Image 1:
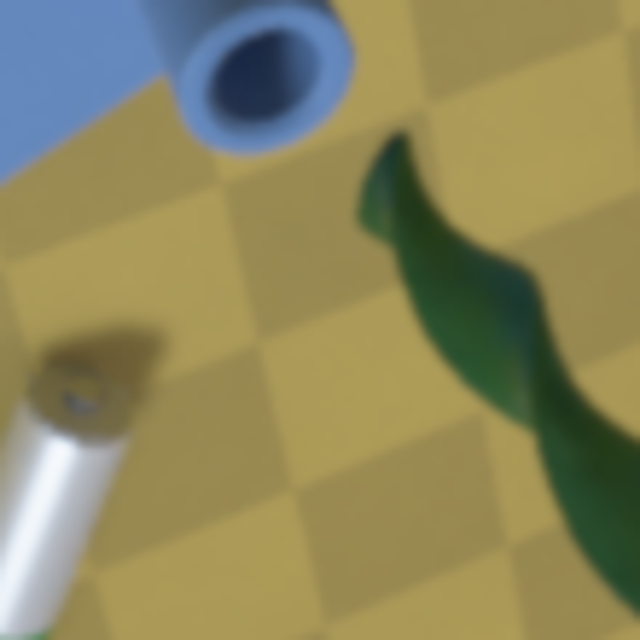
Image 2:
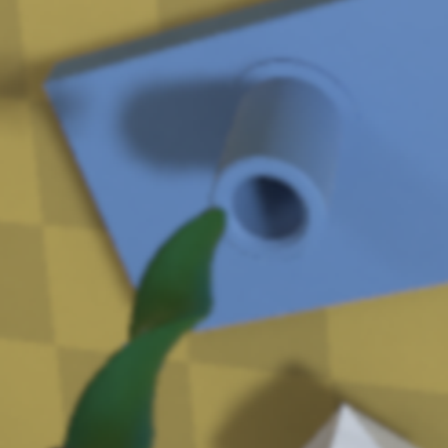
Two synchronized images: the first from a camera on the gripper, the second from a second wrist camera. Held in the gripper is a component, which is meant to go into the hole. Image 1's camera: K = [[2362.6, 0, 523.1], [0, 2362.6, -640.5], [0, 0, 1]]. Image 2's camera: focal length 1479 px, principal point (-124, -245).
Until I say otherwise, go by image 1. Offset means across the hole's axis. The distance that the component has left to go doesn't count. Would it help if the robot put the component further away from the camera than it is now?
No
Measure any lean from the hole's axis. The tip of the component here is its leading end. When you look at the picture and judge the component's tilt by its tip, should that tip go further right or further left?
The tip should go further right.
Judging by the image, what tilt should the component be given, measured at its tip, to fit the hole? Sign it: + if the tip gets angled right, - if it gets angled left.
7.5°
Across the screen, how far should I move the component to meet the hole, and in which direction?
4.4 mm to the left
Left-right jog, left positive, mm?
4.4 mm
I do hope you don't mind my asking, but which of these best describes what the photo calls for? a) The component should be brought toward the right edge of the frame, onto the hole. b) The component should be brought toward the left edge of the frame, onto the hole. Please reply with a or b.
b
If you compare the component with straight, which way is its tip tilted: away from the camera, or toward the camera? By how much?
Away from the camera, 4.1 degrees
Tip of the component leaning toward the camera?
No
